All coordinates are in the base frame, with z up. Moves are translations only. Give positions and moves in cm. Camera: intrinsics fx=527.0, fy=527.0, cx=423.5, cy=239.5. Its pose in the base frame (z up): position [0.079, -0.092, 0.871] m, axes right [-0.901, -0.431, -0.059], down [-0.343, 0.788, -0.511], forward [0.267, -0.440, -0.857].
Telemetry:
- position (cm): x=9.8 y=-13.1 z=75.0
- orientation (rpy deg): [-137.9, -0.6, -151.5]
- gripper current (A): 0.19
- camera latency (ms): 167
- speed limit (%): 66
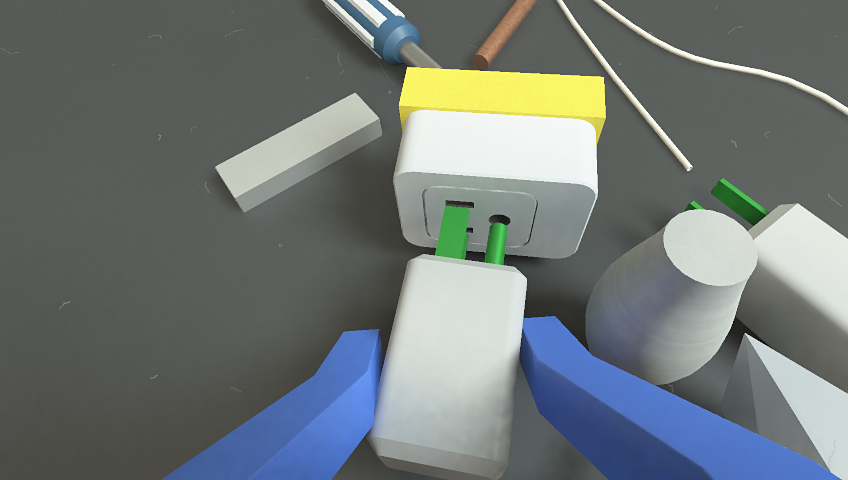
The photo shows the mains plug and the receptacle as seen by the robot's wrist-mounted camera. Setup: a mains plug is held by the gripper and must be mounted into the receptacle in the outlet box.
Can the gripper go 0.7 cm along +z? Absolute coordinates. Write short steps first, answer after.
Now at x=9.8 y=-13.1 z=75.0
Move by x=0.0 y=0.0 z=0.7
x: 9.8 + 0.0 = 9.8
y: -13.1 + 0.0 = -13.1
z: 75.0 + 0.7 = 75.7
=> x=9.8 y=-13.1 z=75.7

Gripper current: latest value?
0.19 A
